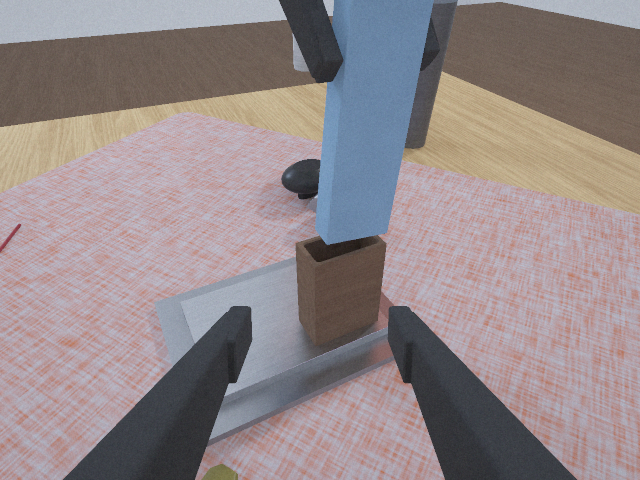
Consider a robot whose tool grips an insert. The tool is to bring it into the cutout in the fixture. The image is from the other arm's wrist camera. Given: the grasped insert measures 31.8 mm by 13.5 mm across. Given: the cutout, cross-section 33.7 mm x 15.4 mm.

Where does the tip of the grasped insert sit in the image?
(351, 232)
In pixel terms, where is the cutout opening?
(341, 242)
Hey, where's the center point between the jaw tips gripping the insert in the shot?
(379, 67)
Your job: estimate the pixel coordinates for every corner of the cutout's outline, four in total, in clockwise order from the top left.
(302, 243), (362, 225), (378, 241), (317, 262)
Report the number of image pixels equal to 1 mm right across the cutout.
2.1
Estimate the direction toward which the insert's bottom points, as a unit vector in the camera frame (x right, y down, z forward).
[-0.08, 0.82, 0.57]
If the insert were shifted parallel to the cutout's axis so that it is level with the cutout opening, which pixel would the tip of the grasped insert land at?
(350, 246)
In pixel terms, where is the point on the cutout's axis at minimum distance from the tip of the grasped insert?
(341, 228)
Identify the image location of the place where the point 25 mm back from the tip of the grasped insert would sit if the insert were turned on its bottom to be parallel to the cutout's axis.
(353, 185)
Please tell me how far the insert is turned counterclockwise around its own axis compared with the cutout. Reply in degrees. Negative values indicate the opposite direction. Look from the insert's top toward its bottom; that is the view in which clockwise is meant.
-4
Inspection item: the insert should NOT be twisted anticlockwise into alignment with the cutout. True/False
False
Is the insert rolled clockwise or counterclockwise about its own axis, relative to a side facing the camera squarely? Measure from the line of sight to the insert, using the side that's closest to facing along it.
Counterclockwise
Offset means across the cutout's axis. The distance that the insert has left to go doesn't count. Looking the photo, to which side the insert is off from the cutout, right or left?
Right
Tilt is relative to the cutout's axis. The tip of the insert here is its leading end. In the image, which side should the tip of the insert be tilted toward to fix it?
Right
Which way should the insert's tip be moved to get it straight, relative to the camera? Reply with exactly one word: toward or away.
away
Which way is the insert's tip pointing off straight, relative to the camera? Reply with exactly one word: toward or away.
toward
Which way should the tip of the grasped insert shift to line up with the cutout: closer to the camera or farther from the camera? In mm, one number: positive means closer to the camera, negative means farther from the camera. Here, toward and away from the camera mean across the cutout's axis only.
-2.7
